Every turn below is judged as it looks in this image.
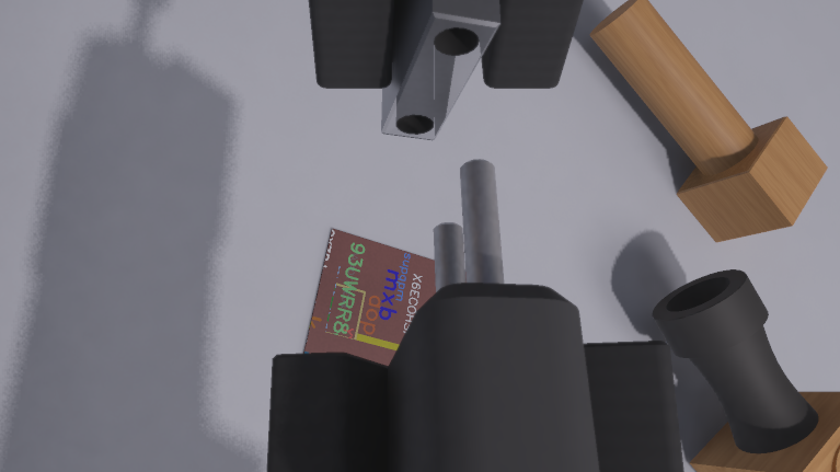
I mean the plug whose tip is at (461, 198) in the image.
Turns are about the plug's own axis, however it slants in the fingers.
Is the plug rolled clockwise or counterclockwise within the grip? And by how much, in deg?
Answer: clockwise, 25 deg
